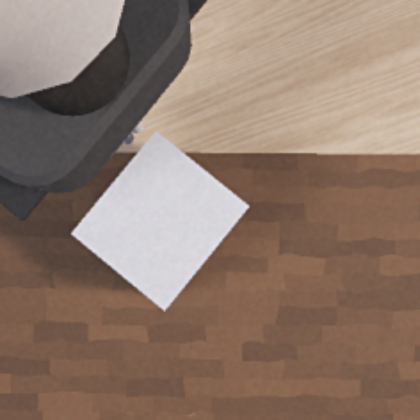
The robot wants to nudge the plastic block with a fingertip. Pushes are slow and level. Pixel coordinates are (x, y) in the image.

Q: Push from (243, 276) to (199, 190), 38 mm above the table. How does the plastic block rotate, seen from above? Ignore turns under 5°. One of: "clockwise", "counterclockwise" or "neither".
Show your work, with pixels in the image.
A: In the image, it goes mostly up.
The center of mass is at (165, 221).
The push's line passes right of the center of mass.
Pushing up, right of the center of mass, turns it counterclockwise.
Answer: counterclockwise
